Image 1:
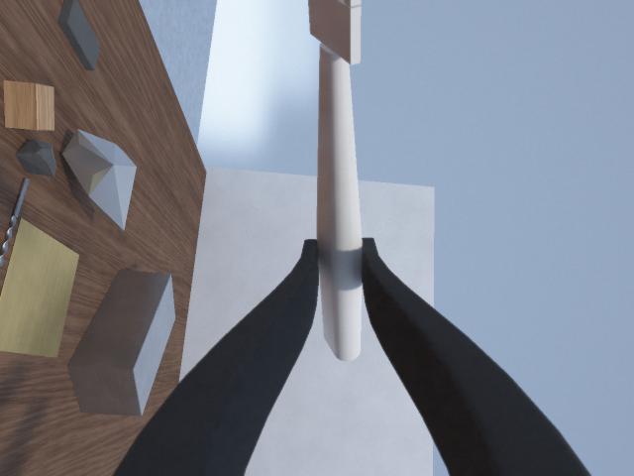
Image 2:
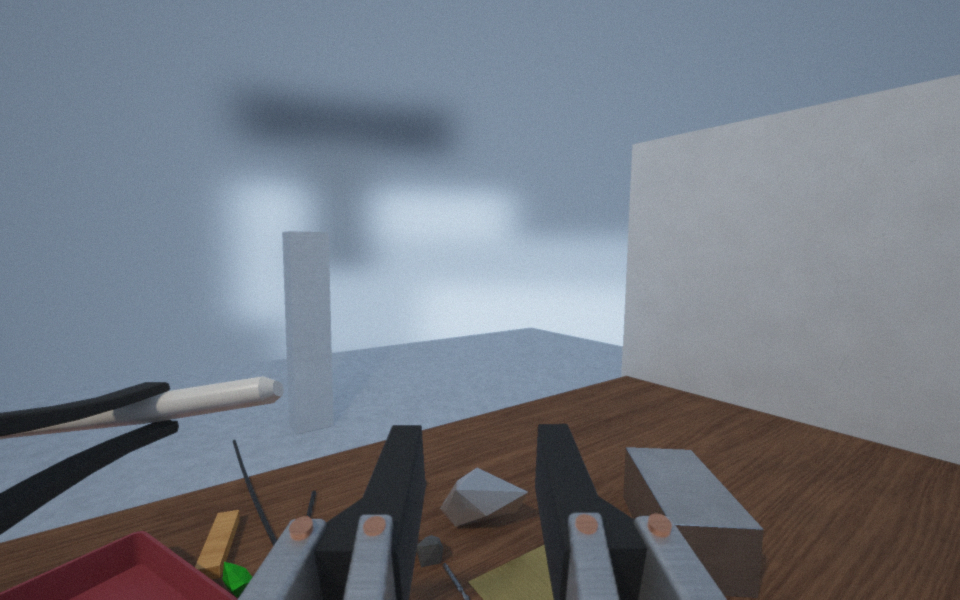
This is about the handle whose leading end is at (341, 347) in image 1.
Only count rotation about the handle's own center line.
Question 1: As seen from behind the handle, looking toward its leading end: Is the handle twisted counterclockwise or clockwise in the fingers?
Counterclockwise
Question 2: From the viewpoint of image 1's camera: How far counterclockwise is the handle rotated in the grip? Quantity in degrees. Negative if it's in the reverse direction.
26
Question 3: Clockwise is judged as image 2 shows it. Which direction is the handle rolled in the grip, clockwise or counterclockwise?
Clockwise
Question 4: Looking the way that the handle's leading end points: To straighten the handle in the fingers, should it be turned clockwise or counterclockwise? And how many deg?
Clockwise, 26°
